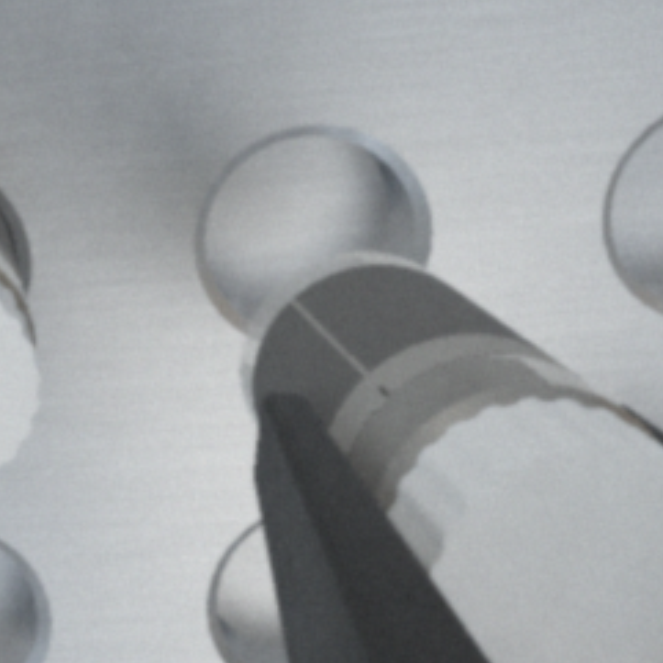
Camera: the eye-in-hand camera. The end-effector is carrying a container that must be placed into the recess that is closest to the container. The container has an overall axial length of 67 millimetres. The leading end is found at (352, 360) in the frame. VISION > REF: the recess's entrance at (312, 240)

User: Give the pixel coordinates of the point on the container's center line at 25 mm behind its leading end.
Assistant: (420, 428)
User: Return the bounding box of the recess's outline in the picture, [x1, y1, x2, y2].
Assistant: [208, 138, 417, 339]
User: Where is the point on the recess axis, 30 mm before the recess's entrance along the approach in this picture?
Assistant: (370, 299)
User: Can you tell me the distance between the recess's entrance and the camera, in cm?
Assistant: 25.1 cm
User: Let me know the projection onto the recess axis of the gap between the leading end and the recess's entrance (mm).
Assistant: 36.2 mm
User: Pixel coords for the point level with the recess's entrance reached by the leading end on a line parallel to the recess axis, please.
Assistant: (285, 280)
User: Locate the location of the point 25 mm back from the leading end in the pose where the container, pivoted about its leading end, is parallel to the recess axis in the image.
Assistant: (413, 433)
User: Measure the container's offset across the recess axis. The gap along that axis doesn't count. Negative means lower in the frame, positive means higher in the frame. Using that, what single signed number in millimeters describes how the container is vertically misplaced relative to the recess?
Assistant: -5.6 mm
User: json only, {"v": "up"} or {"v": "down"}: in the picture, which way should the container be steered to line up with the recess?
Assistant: {"v": "up"}
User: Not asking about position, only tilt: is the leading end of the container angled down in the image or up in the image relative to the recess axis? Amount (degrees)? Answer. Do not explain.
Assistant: down, 1°
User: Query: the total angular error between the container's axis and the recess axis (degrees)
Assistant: 2°
